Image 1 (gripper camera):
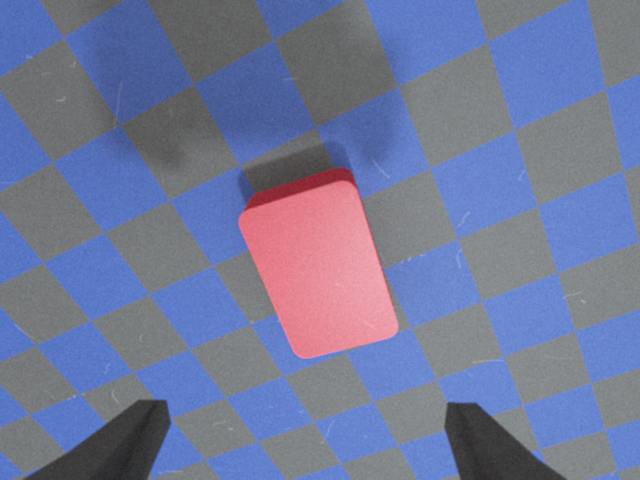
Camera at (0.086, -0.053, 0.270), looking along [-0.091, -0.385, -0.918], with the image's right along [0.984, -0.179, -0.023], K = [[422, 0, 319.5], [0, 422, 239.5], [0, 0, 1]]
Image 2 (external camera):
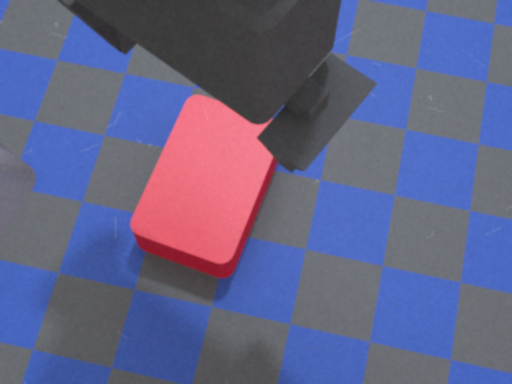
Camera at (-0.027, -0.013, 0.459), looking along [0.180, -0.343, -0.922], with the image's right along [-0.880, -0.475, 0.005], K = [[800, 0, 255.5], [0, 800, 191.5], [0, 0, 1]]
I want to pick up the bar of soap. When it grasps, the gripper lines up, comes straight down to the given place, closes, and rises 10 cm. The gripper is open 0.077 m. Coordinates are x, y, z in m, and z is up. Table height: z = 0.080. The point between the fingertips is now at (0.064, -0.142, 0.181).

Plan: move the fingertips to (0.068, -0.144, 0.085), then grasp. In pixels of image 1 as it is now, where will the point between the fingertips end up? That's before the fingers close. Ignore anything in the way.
(325, 264)

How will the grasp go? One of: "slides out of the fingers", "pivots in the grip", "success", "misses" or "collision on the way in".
success
